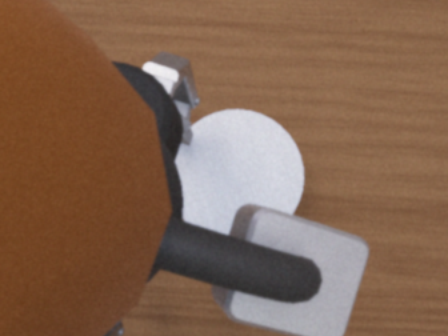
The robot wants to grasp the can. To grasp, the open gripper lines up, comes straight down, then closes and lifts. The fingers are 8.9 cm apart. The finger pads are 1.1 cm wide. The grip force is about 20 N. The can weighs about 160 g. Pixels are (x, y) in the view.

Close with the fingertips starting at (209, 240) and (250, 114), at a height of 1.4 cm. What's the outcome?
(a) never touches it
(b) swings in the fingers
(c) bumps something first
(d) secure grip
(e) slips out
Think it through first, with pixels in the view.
Way in: clear.
The fingers overlap it by 2.1 cm from their tips.
Width at the pads: 8.4 cm
Once gripped, the pads press on it head-on.
Weight: about 160 g
Center of mass: (237, 178), 0.5 cm horizontally from the middle of where it's gripped
The pads can hold that.
Answer: d
